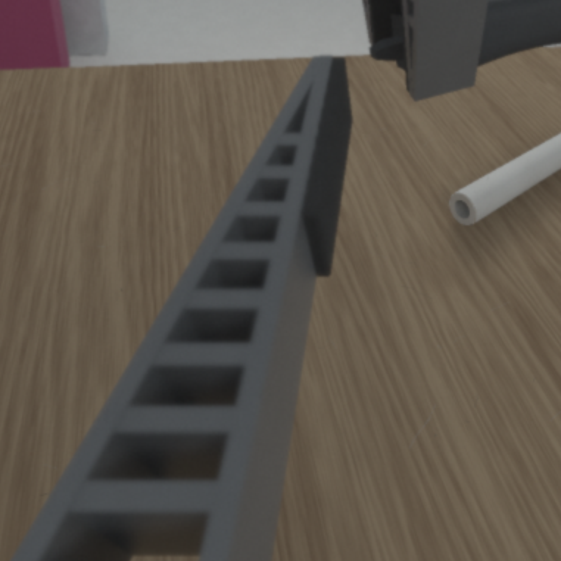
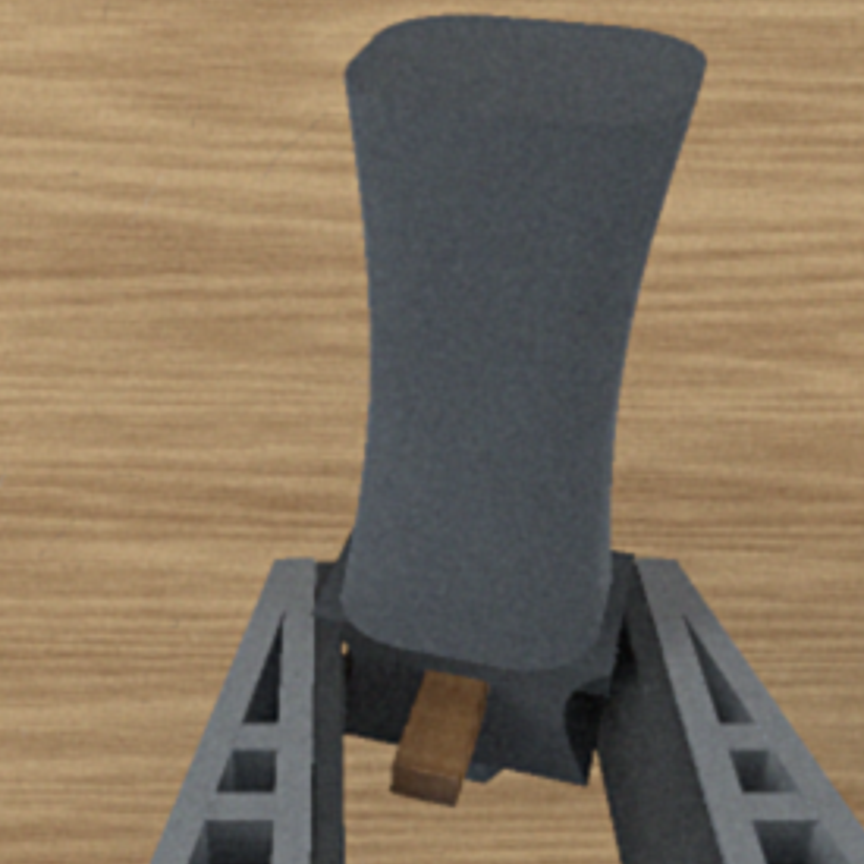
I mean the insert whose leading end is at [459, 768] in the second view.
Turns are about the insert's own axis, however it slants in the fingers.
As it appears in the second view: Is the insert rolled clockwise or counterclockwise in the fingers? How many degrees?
Clockwise, 17 degrees

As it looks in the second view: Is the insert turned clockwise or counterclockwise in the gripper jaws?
Clockwise

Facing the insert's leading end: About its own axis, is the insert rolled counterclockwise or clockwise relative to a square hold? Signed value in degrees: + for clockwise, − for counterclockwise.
-17

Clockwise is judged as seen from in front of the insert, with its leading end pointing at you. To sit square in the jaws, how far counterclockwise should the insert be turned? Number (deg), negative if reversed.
-17
